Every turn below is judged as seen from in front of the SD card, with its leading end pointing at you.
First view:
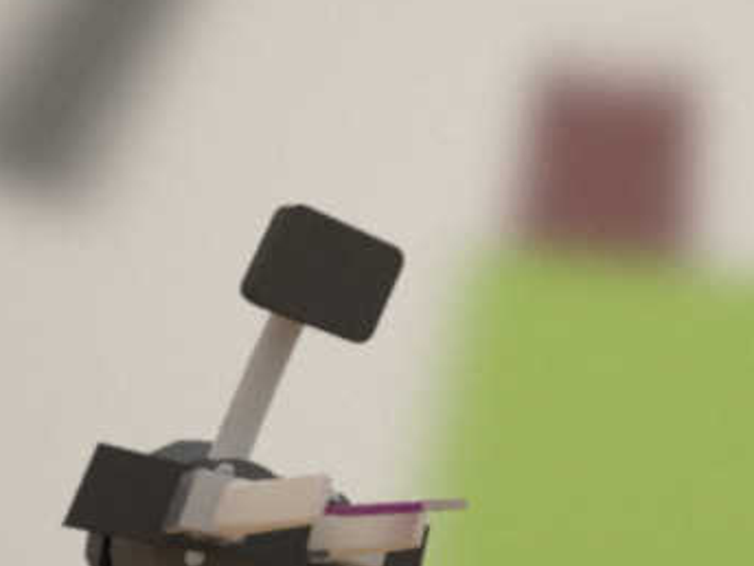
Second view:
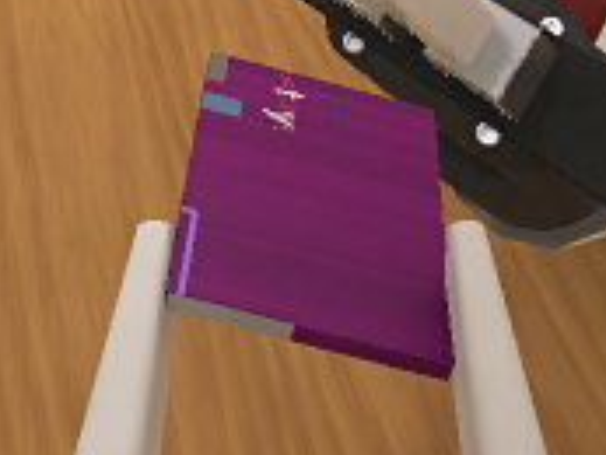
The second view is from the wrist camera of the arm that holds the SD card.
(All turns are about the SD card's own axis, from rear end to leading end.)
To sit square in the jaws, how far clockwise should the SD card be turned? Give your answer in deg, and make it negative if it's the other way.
+16
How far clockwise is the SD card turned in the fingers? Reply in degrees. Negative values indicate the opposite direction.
-16
